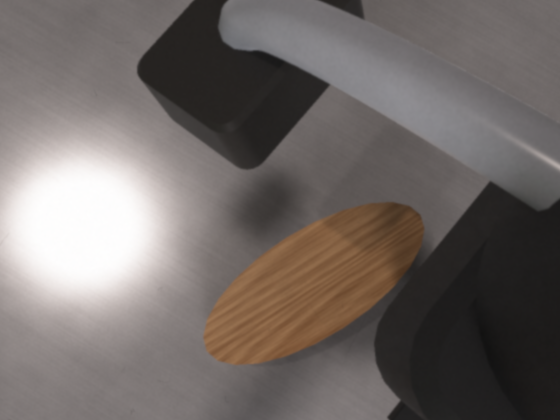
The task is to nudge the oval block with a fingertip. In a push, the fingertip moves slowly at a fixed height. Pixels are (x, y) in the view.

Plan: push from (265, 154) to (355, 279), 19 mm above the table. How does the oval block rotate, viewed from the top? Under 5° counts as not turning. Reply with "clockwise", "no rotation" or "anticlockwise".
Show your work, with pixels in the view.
In the view, it goes mostly down.
The center of mass is at (312, 282).
The push's line passes right of the center of mass.
Pushing down, right of the center of mass, turns it clockwise.
Answer: clockwise
